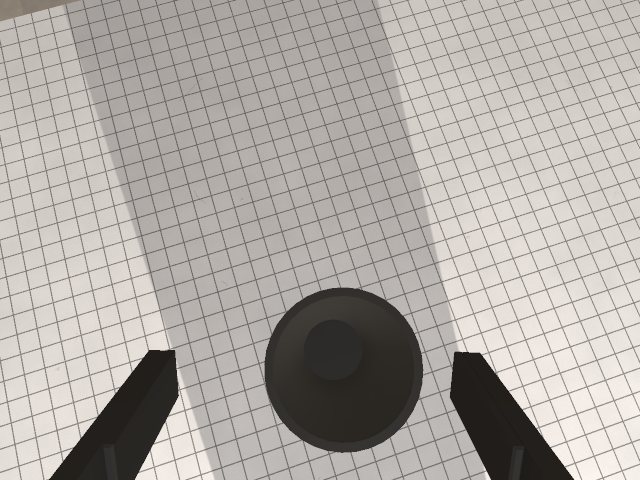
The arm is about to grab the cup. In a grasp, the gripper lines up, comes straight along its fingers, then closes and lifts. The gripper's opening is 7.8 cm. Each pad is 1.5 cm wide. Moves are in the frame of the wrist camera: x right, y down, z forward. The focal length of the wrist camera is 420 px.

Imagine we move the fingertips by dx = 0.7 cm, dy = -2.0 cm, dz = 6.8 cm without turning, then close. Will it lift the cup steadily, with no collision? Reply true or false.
false

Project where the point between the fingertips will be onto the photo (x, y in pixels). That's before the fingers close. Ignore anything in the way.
(332, 280)

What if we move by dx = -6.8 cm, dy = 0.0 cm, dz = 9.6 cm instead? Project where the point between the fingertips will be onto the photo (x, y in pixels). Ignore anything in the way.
(185, 314)

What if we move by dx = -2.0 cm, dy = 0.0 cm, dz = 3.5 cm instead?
(261, 343)

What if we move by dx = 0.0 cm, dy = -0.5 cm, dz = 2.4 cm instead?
(315, 337)

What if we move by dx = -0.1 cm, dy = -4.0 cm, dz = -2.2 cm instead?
(308, 231)
